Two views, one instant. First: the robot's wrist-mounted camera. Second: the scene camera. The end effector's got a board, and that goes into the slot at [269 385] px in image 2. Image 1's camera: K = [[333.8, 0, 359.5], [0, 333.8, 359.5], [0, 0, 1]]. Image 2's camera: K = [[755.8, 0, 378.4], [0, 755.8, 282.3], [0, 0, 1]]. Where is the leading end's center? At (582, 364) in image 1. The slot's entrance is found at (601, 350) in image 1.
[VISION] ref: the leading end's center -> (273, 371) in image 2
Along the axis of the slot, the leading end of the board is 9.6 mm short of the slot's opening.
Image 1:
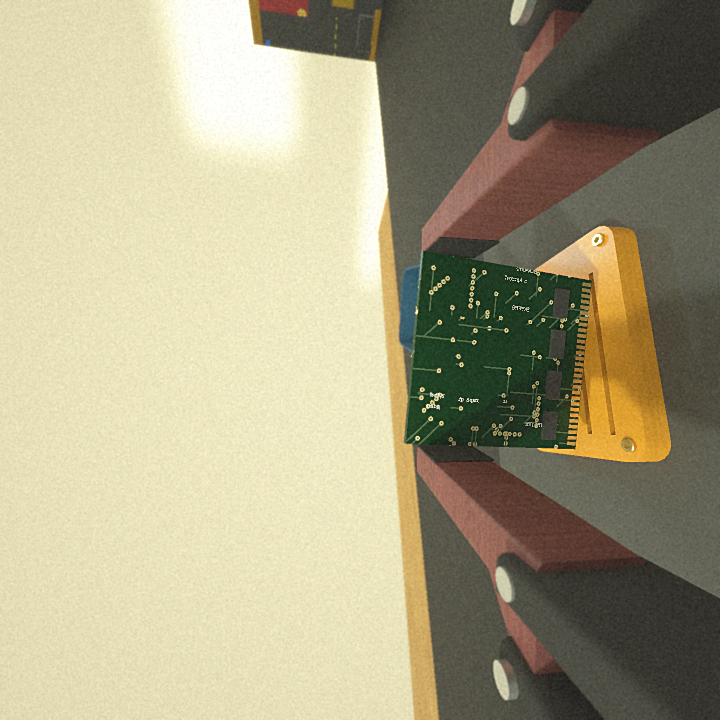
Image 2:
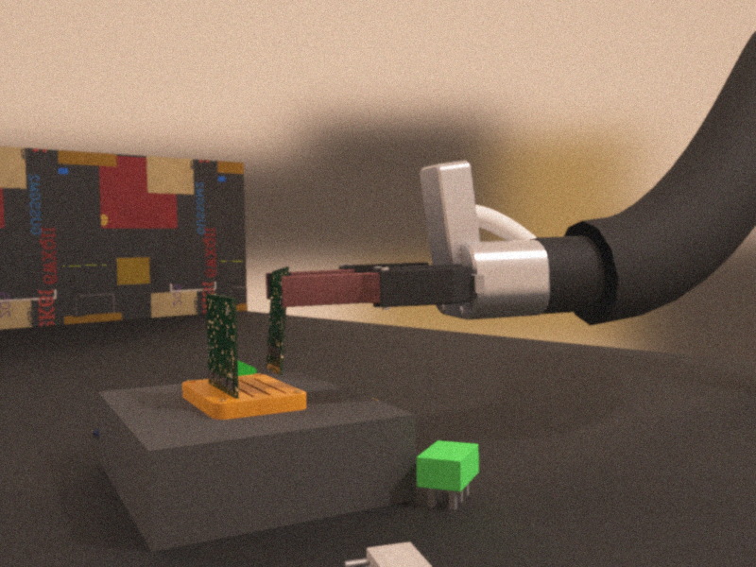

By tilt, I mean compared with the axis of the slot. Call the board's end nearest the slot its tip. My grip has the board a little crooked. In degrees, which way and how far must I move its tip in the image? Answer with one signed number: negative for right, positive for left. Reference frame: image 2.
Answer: -5°

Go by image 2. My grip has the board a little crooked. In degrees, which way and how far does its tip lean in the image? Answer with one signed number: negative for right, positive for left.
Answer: 5°

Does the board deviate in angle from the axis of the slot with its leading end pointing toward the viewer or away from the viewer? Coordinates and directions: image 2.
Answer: Toward

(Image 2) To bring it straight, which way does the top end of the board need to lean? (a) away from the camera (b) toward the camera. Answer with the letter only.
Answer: b

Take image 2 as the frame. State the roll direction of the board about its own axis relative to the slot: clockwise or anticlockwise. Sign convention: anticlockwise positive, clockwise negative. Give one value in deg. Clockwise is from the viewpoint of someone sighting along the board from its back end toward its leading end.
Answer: -12

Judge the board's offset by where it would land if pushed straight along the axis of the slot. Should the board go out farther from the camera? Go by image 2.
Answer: Yes

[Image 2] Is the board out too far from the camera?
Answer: No

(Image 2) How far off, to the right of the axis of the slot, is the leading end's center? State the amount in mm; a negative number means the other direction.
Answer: +2.9

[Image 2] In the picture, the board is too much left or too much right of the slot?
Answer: Too much right
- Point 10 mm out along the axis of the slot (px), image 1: (576, 349)
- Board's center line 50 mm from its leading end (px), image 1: (455, 351)
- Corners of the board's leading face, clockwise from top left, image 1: (588, 284), (592, 283), (576, 446), (572, 445)
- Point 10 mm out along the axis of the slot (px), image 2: (269, 369)
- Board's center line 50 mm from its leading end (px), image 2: (278, 291)
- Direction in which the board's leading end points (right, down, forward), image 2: [-0.05, 1.00, -0.05]
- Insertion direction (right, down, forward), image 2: [0.02, 1.00, 0.05]
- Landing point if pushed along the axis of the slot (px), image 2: (274, 386)
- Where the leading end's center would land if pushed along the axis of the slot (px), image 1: (606, 365)

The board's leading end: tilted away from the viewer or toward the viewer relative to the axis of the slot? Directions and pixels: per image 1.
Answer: Away
